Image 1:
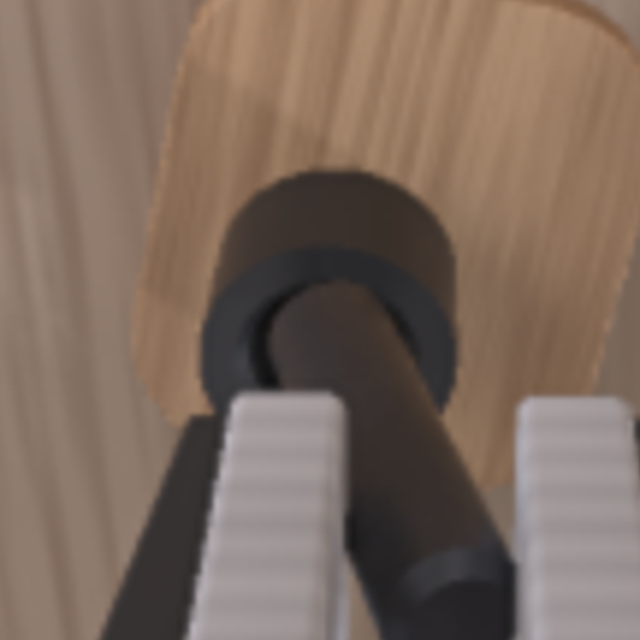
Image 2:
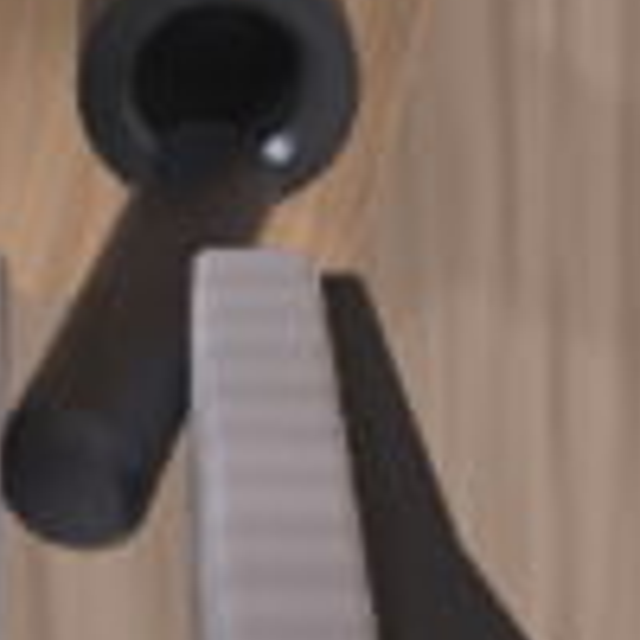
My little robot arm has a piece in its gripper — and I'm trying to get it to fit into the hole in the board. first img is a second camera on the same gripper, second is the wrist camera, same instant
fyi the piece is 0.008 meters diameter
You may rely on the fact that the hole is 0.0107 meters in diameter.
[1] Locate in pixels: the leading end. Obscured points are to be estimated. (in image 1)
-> x=327, y=329

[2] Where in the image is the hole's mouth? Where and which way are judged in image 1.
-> x=327, y=361

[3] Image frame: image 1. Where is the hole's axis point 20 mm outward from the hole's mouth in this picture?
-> x=307, y=550

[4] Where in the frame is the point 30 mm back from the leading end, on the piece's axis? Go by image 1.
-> x=455, y=616

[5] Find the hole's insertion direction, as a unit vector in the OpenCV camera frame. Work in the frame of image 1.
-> [0.00, -0.34, 0.94]

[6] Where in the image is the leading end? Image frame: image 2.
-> x=216, y=172

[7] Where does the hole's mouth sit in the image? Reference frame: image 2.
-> x=218, y=89

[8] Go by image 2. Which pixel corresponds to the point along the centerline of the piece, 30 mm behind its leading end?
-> x=69, y=482

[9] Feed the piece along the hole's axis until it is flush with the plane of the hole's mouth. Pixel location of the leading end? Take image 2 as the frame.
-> x=214, y=150

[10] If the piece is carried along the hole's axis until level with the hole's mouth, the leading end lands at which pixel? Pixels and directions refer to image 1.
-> x=329, y=307

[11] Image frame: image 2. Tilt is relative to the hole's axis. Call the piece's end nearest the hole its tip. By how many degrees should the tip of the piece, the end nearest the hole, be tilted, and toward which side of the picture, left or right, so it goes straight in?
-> 16° to the left

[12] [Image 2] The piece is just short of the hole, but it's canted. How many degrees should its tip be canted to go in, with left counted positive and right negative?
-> +16°

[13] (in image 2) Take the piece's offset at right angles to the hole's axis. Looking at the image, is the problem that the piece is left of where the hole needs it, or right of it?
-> It's left of it.

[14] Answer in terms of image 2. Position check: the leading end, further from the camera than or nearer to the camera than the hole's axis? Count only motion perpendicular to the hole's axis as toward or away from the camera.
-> further

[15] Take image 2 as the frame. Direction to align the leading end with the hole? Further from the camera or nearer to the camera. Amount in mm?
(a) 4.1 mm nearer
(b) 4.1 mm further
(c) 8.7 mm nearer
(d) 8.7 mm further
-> a

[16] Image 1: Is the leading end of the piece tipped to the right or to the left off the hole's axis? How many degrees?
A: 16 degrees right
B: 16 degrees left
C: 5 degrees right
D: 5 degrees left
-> B

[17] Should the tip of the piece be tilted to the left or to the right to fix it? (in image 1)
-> The tip should be tilted to the right.
